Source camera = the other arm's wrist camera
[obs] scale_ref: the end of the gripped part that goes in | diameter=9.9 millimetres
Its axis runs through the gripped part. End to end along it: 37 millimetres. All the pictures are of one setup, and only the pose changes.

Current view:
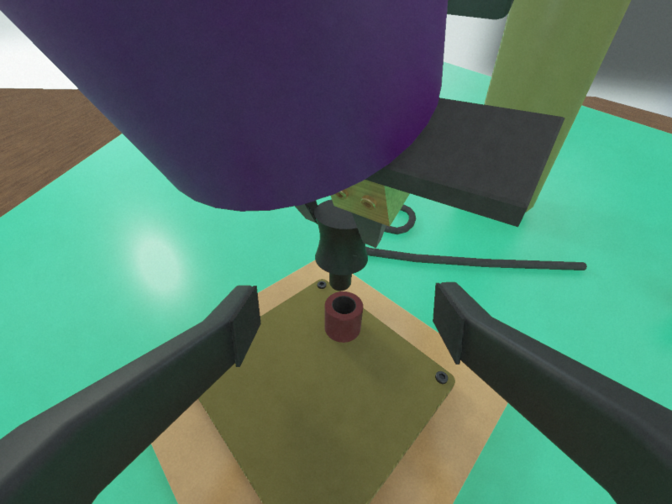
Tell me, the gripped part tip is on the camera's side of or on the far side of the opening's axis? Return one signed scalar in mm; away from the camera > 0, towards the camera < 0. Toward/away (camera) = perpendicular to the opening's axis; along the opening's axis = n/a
-0.3
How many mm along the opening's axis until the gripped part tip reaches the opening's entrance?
13.8 mm

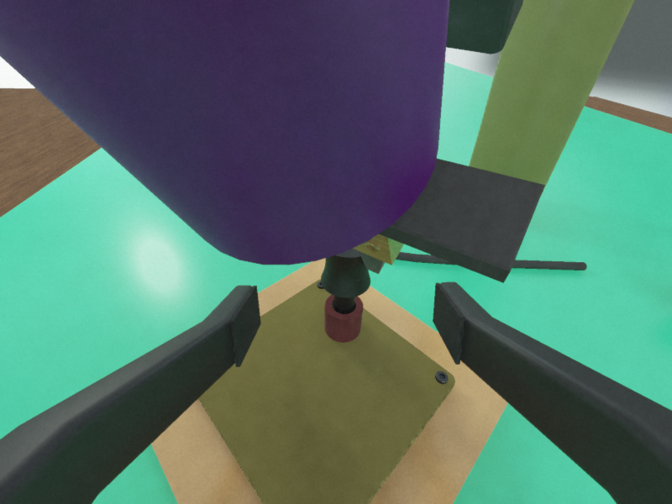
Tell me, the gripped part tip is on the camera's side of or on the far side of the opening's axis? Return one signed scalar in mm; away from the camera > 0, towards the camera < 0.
0.0
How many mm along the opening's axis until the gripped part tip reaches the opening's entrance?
0.9 mm

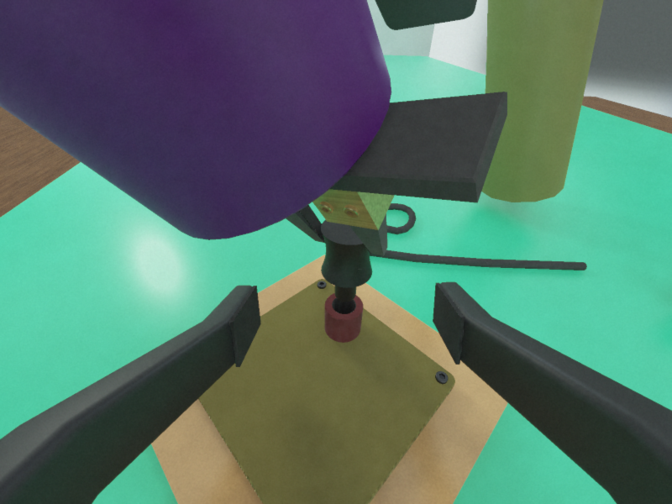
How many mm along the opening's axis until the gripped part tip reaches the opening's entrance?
6.6 mm

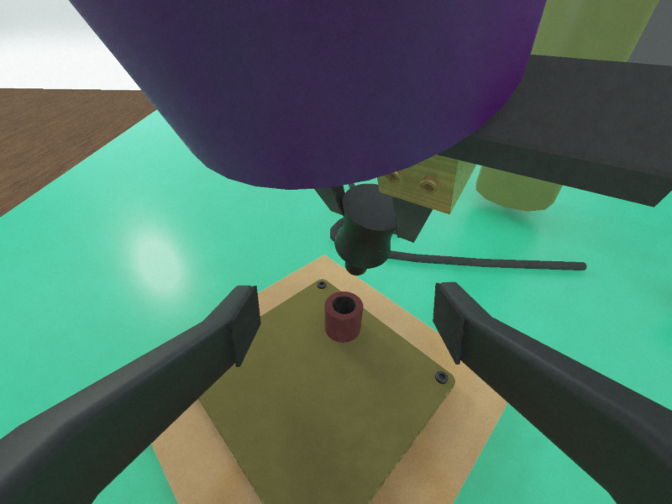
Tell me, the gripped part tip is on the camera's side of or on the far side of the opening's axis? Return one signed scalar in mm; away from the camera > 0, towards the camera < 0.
0.5
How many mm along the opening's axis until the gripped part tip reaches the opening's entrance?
23.8 mm

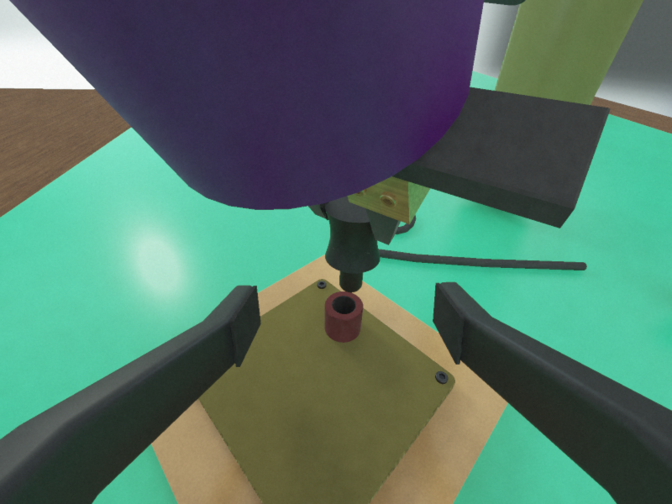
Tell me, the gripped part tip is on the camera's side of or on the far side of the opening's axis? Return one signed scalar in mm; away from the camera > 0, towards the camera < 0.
-4.5
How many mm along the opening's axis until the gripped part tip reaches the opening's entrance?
17.3 mm

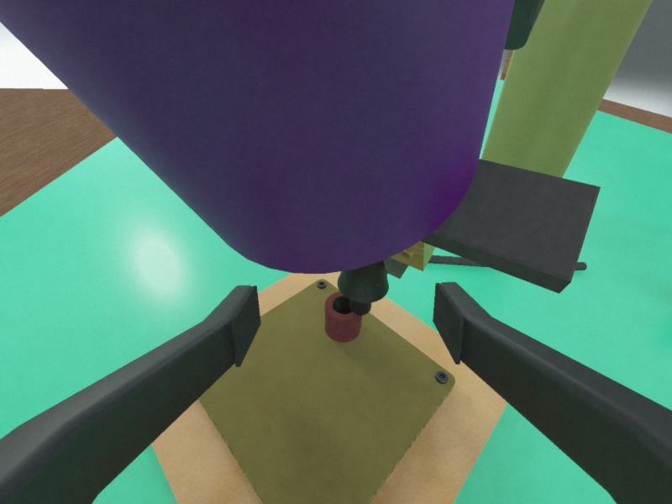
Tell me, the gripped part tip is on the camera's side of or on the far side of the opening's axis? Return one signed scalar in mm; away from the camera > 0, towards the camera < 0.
-3.7
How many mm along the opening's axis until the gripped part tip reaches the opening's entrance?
2.8 mm

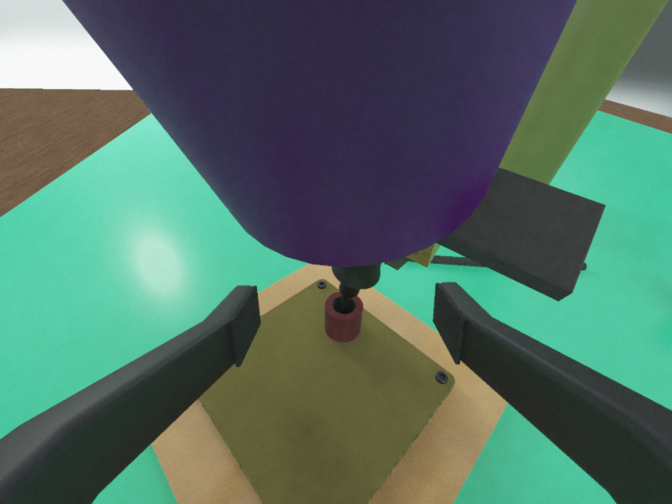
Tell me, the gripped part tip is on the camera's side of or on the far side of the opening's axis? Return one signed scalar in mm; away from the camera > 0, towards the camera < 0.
4.1
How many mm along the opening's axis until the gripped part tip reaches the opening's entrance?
5.4 mm

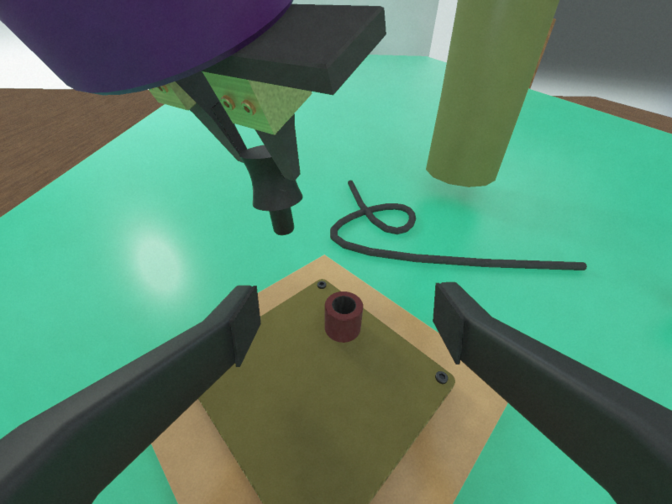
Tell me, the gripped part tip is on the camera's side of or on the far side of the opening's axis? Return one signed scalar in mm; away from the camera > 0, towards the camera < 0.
21.2
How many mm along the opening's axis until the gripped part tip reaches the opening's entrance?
28.8 mm
